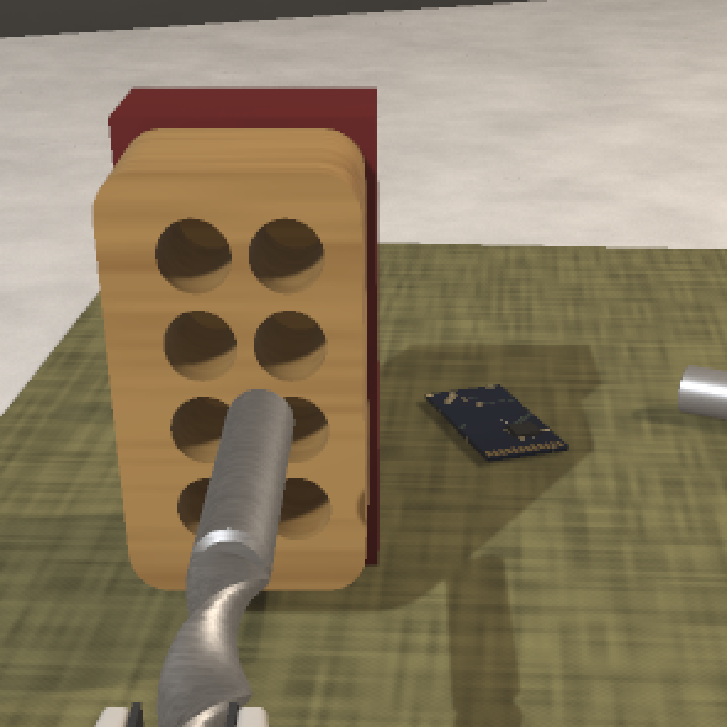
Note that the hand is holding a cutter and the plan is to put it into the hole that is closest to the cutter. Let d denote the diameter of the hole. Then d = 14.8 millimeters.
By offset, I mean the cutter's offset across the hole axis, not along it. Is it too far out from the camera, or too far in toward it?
Too far out from the camera, 1.1 mm.
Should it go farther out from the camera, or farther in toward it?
Farther in toward the camera, 1.1 mm.
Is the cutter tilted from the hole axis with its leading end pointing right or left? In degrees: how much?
0°
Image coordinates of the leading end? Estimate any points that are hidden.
(261, 418)
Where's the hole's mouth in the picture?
(290, 346)
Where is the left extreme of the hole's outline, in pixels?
(253, 338)
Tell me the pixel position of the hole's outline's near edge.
(297, 311)
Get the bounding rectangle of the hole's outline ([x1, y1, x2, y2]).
[253, 310, 326, 381]
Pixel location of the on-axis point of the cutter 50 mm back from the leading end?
(234, 546)
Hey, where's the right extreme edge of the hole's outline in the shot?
(326, 354)
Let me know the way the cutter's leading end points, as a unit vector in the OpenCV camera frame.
[0.00, -0.53, 0.85]
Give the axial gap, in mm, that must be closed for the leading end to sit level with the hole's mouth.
36.5 mm
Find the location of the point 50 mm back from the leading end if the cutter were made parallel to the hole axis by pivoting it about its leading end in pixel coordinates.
(234, 546)
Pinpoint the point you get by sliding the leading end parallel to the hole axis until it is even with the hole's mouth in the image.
(275, 348)
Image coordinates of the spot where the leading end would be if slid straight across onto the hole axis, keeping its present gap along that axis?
(277, 416)
